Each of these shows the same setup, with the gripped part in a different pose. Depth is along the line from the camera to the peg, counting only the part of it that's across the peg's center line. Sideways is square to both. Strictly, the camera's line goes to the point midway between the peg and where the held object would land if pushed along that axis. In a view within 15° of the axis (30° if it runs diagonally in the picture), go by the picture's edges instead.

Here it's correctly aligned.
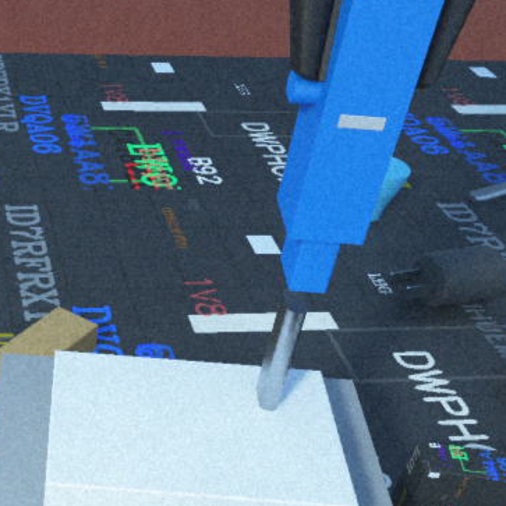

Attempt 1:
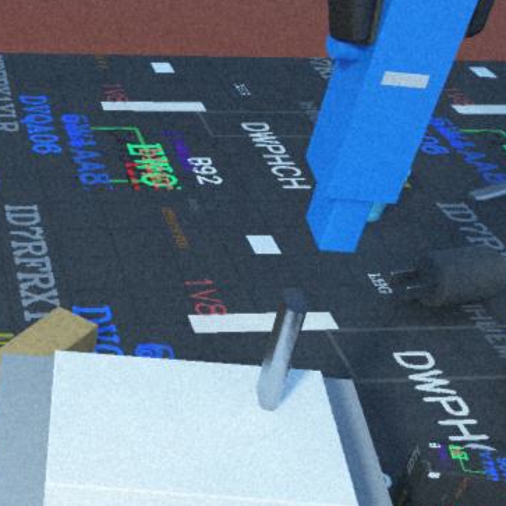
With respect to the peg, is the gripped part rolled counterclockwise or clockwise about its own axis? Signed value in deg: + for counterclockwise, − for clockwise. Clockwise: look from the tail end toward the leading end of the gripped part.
3.7

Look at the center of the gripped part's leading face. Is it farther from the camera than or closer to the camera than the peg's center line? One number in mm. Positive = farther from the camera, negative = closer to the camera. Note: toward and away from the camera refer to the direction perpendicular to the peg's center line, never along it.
11

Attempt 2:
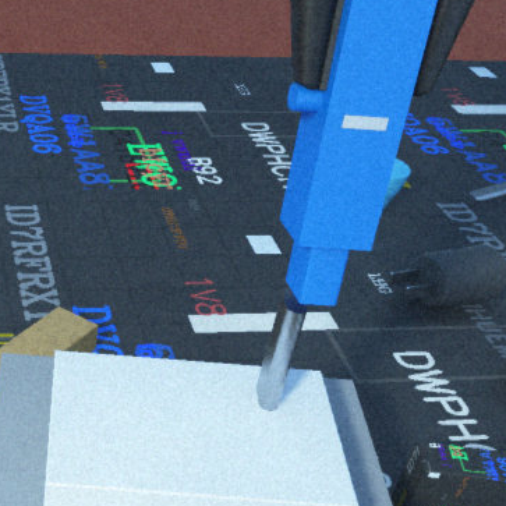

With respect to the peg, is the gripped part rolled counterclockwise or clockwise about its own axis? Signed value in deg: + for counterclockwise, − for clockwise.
2.0

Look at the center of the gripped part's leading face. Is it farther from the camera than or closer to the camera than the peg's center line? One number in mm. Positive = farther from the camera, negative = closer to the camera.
-2

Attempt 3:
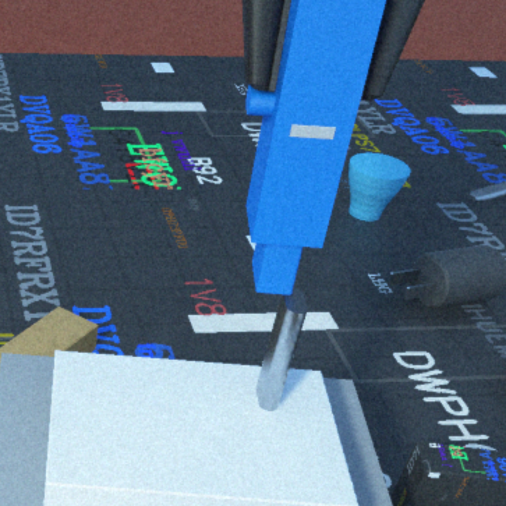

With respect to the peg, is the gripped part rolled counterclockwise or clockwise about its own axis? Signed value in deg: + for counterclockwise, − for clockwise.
-3.0

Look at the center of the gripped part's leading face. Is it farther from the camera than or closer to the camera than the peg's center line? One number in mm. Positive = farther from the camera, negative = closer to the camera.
8

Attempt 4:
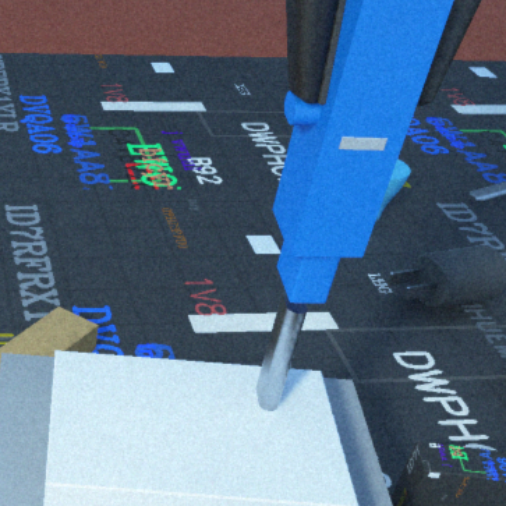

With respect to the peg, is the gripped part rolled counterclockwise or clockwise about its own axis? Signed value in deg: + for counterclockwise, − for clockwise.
5.1

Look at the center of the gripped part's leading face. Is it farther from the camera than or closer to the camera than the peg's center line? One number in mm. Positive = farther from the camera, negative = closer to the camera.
0

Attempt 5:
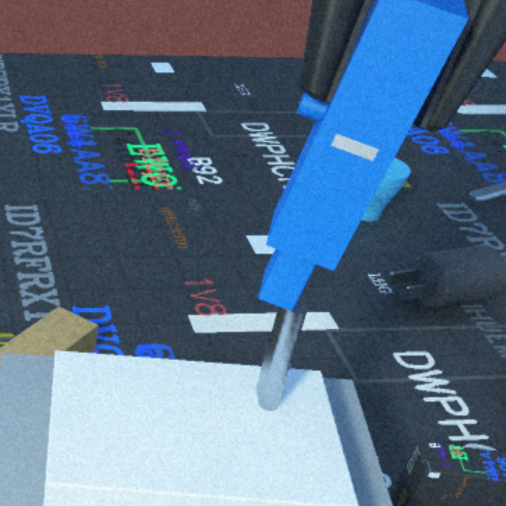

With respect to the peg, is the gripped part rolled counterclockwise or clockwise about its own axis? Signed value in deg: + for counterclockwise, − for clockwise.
-14.5

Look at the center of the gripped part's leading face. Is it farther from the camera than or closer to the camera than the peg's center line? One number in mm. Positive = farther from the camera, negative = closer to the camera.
1

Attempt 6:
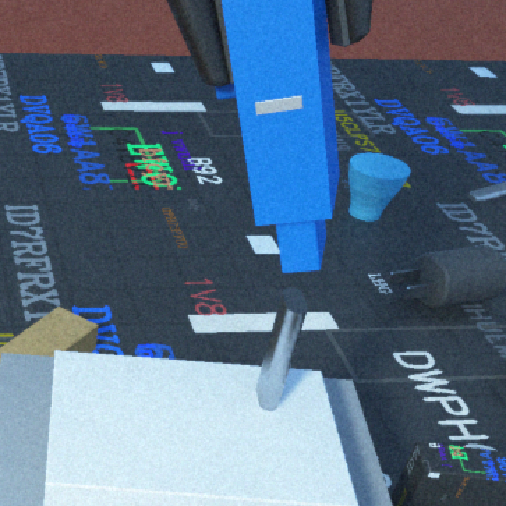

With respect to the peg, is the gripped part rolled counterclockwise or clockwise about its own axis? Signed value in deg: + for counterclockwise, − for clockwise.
-14.9

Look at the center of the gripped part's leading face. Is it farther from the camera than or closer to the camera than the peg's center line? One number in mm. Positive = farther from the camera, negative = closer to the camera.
2

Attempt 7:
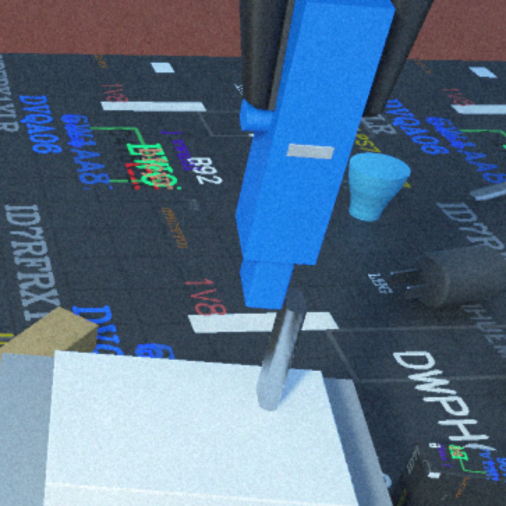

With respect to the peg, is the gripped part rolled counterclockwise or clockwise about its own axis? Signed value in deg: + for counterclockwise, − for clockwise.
0.1

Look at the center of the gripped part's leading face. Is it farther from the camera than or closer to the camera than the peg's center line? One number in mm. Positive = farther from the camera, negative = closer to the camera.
0
